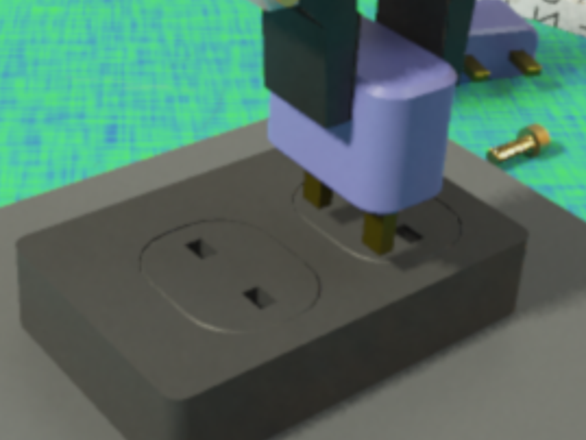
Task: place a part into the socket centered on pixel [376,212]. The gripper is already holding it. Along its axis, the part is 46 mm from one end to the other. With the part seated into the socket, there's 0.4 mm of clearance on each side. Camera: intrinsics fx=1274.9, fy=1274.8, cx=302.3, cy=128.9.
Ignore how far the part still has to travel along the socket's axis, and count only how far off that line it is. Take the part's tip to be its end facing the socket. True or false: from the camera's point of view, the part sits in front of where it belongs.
True

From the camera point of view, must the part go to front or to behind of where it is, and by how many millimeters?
To behind, 16.5 mm

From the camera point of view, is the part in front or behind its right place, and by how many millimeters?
In front, 16.5 mm

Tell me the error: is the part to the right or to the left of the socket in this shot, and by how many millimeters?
To the left, 6.8 millimeters
